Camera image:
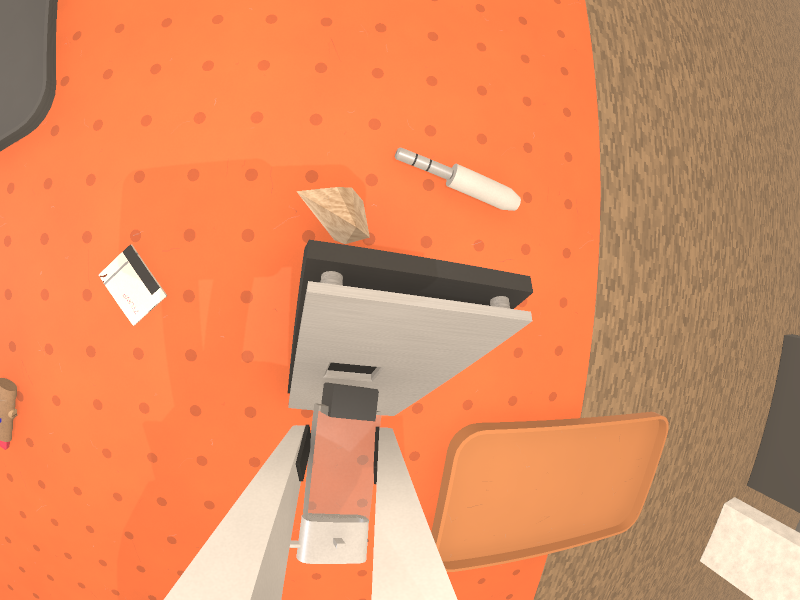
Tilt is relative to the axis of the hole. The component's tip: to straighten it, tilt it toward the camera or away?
Away, by 15.4°.
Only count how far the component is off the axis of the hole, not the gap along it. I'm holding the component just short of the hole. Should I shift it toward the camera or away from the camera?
I should shift it toward the camera.
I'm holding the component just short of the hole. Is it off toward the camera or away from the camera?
It's off away from the camera.
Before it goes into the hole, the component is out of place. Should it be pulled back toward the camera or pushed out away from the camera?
Pulled back
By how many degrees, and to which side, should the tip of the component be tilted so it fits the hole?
4.9° to the left
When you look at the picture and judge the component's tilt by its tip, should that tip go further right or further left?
The tip should go further left.
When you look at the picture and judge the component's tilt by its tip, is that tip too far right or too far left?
The tip is too far right.
